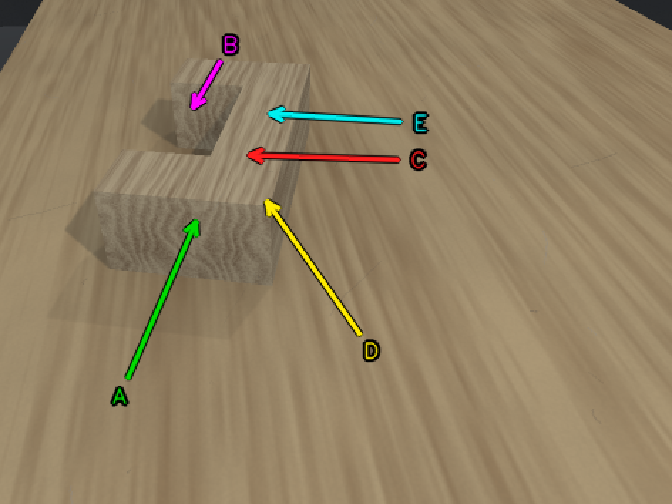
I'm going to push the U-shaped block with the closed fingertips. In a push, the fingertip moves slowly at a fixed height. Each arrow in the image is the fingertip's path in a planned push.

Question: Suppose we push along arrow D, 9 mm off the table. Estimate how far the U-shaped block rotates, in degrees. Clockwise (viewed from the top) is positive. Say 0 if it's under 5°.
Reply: 18
